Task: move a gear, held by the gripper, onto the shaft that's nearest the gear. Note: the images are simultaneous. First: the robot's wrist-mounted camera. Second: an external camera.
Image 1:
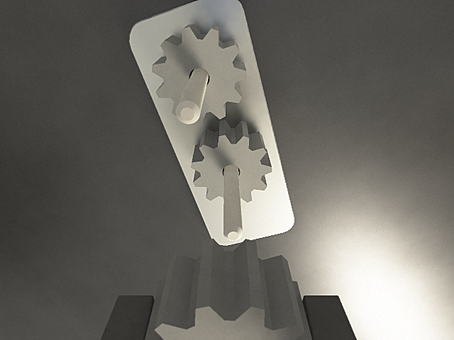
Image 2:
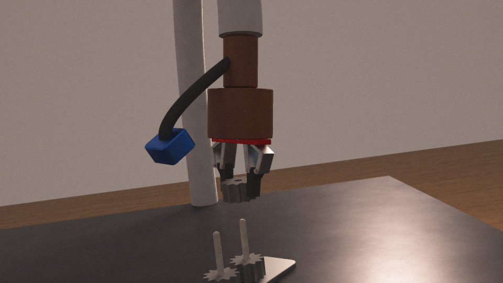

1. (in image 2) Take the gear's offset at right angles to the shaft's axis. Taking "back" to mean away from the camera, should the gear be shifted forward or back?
back
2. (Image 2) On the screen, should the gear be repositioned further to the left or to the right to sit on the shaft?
It should be repositioned further to the left.
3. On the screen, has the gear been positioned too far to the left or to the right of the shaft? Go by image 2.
It has been positioned too far to the right.
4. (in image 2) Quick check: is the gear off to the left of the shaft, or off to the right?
It's off to the right.
